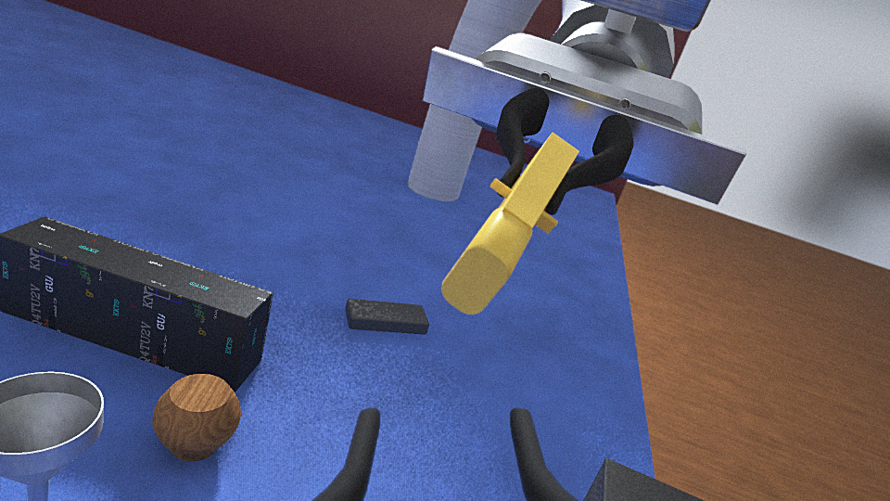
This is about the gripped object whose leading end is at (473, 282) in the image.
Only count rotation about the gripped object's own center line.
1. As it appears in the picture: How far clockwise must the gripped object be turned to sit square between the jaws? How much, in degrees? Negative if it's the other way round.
-17
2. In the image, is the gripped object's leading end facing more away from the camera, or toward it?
toward
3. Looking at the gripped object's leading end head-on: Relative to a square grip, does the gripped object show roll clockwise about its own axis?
yes
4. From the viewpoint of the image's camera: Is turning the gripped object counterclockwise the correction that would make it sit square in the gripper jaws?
yes
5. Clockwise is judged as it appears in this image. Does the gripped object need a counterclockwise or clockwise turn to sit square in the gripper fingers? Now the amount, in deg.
17° counterclockwise
